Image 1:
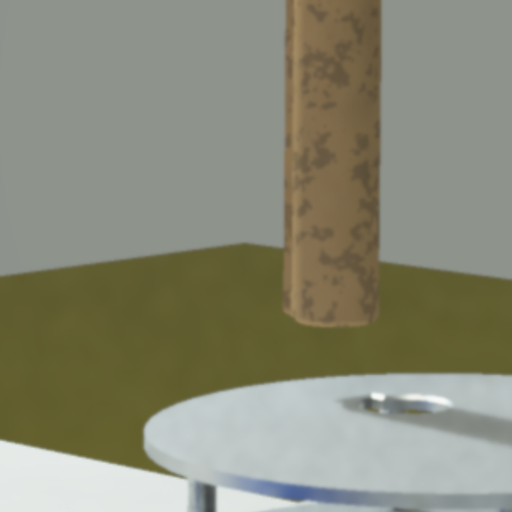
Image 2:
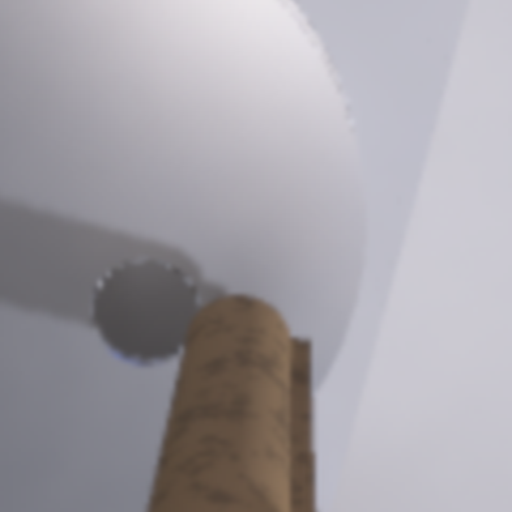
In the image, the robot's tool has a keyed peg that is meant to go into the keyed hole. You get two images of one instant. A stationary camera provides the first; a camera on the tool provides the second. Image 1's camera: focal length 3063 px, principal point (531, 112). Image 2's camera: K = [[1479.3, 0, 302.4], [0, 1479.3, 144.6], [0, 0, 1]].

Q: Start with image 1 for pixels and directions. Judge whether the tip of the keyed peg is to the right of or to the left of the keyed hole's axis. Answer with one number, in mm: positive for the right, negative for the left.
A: -12.0

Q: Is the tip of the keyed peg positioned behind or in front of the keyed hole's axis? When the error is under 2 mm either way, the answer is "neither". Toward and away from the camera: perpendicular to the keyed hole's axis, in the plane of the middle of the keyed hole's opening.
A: Behind

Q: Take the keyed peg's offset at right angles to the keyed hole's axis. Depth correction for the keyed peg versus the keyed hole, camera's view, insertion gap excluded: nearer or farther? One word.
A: nearer

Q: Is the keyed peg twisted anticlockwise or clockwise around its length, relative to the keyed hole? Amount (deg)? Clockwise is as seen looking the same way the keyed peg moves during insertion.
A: 9° anticlockwise
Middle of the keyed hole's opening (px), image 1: (404, 404)
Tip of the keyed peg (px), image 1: (335, 320)
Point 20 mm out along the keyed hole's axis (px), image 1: (405, 288)
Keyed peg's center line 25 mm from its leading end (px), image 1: (336, 177)
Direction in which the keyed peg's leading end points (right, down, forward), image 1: [-0.01, 1.00, 0.09]
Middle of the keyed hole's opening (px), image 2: (145, 313)
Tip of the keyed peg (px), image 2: (238, 343)
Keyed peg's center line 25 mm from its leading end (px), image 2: (231, 408)
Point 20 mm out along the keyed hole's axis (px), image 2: (131, 357)
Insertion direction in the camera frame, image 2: [-0.01, -0.19, 0.98]
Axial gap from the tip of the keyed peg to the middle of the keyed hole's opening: 13.0 mm
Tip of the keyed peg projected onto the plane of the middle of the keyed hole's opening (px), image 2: (241, 316)
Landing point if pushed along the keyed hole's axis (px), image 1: (334, 395)
